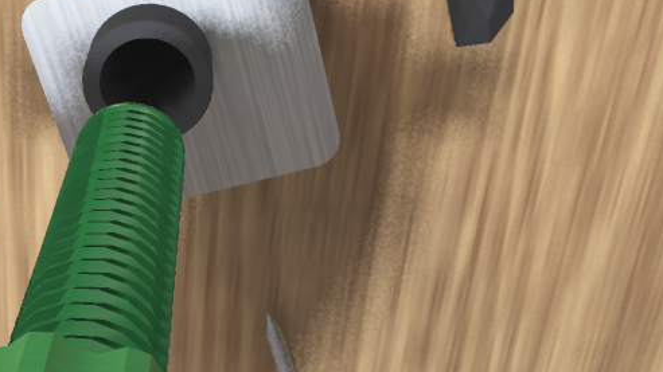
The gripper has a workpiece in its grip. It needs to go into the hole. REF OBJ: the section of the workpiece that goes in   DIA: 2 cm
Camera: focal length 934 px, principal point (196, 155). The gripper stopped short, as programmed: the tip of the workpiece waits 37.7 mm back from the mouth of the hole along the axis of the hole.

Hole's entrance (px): (147, 84)
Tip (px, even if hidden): (131, 151)
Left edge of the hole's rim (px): (99, 76)
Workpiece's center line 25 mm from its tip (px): (117, 218)
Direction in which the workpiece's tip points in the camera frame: [0.02, -0.43, 0.90]
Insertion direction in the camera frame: [0.00, -0.42, 0.91]
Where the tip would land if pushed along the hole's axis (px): (143, 78)
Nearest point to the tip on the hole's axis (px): (136, 157)

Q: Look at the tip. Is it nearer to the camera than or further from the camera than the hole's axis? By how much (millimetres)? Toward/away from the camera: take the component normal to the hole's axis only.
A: 1 mm nearer

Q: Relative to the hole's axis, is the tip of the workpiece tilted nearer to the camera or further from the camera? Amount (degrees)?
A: 1° nearer

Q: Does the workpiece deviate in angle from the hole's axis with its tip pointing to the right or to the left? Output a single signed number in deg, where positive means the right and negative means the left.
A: 1

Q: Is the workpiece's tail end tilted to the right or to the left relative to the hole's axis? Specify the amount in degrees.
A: 1° left
